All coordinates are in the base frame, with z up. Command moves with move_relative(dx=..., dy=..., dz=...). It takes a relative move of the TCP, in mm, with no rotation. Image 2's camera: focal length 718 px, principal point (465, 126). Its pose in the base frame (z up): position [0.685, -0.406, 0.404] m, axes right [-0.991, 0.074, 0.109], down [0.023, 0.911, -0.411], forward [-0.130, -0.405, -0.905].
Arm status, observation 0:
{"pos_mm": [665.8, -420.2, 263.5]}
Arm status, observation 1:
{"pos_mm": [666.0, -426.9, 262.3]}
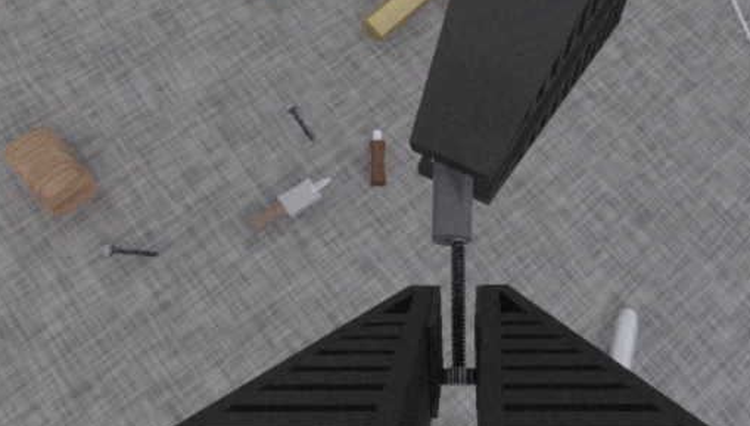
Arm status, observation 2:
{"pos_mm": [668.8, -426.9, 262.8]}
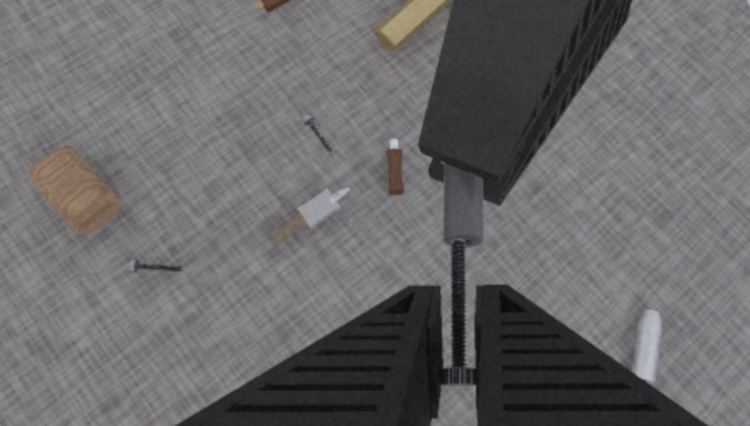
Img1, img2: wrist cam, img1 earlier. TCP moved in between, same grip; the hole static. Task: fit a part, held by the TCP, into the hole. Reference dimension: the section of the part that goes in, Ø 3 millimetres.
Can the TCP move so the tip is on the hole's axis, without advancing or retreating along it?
move_relative(dx=-1.8, dy=0.1, dz=-7.4)
